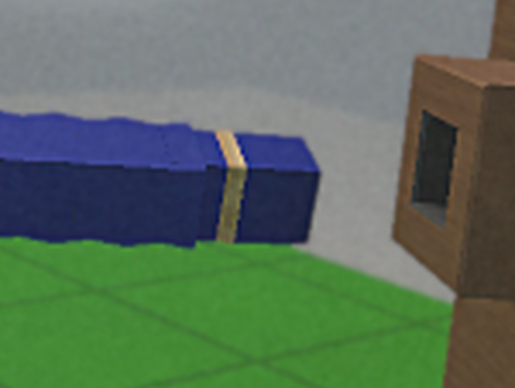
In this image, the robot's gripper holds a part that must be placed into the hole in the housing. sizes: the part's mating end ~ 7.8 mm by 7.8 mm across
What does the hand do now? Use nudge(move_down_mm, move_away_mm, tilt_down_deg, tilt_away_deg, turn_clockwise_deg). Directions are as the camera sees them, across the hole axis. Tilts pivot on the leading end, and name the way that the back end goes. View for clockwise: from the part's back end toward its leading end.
nudge(-2.8, -7.6, 0, 0, -14)

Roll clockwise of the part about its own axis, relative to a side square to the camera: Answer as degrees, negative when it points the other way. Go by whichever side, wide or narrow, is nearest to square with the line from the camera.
26.0
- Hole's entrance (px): (433,168)
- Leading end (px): (306,190)
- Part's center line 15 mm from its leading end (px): (150,181)
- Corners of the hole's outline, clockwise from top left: (423,114), (455,132), (443,224), (412,202)
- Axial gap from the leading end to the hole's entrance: 9.8 mm
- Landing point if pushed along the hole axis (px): (403,196)
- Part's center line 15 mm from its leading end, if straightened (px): (150,181)
